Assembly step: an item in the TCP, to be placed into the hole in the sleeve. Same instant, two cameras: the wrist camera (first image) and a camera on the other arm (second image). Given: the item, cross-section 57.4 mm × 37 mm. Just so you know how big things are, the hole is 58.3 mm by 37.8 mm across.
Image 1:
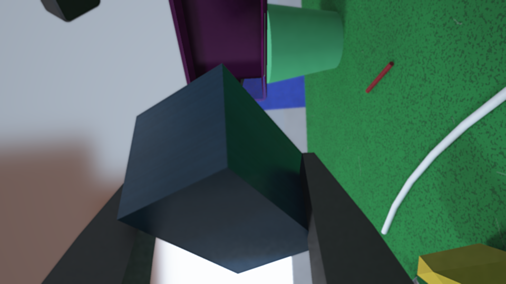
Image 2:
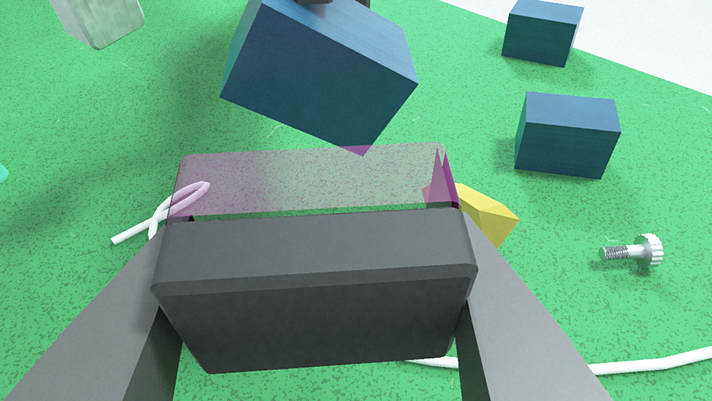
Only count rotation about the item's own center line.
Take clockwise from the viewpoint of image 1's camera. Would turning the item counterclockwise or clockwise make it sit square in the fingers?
Clockwise

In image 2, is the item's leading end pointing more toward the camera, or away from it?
Toward

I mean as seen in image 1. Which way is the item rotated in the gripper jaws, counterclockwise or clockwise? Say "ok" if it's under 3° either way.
Counterclockwise

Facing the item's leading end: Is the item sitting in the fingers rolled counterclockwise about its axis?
No

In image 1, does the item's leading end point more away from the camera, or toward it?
Away

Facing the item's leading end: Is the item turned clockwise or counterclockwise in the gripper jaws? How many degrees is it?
Clockwise, 31°
